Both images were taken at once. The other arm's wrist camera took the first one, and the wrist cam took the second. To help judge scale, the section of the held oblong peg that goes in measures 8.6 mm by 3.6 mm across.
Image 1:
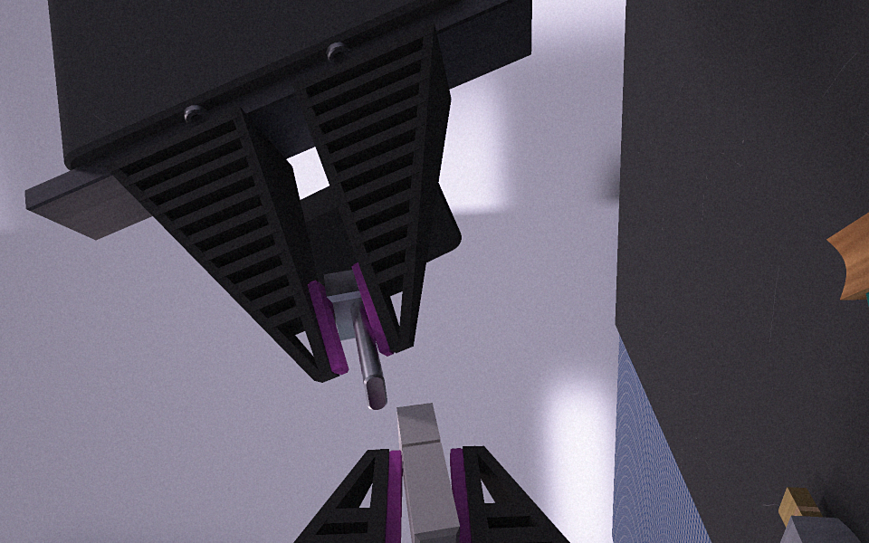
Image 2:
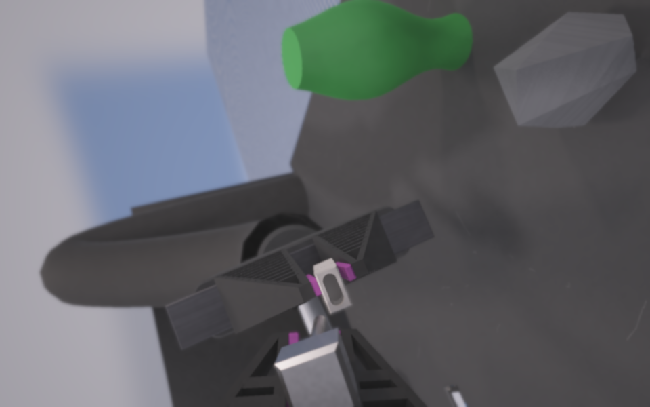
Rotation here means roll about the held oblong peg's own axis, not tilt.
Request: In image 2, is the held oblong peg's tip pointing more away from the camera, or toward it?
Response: away

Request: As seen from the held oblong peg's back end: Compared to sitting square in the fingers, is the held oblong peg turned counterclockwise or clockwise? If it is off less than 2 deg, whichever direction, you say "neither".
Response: counterclockwise

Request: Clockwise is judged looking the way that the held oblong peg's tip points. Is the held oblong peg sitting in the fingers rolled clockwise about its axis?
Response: no
